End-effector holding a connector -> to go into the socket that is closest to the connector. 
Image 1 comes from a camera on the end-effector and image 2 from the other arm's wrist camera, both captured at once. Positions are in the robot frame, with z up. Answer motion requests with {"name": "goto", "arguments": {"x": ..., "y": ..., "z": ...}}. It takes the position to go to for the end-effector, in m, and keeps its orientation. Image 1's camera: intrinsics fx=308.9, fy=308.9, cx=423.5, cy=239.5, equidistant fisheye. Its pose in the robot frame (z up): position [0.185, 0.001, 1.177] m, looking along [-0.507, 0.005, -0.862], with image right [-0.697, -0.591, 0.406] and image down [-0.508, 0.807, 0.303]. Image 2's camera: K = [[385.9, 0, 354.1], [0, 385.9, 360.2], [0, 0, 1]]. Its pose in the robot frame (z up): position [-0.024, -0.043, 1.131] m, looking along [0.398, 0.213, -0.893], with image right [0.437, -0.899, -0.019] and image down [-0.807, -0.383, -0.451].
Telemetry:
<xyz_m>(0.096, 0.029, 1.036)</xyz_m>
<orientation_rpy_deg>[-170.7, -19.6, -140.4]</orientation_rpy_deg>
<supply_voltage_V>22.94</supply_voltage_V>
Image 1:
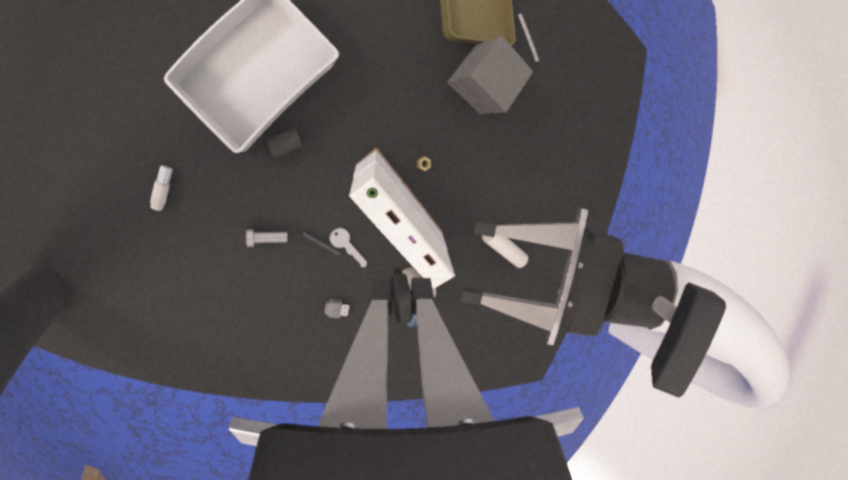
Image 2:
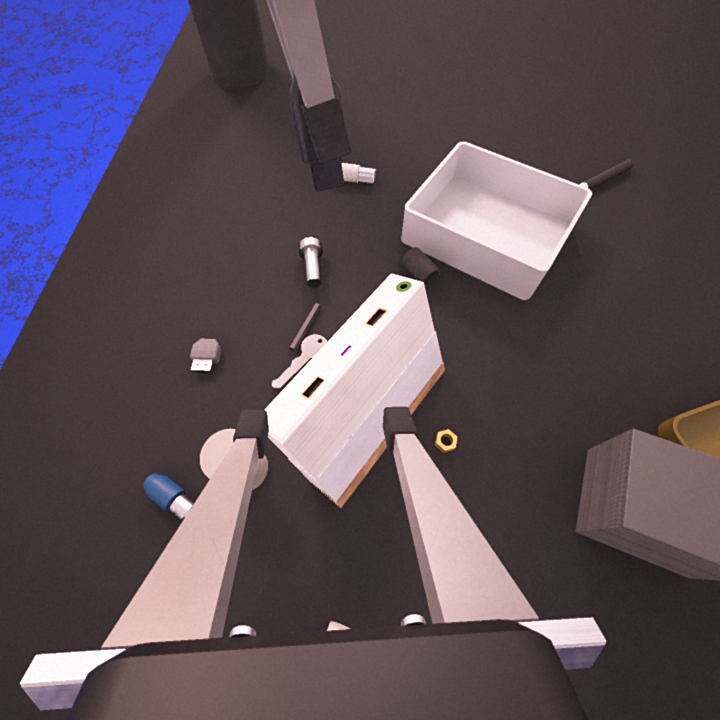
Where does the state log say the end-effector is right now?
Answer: (0.096, 0.029, 1.036)
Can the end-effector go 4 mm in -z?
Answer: {"name": "goto", "arguments": {"x": 0.096, "y": 0.029, "z": 1.032}}
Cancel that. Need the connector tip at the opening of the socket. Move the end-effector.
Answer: {"name": "goto", "arguments": {"x": 0.090, "y": 0.003, "z": 0.964}}
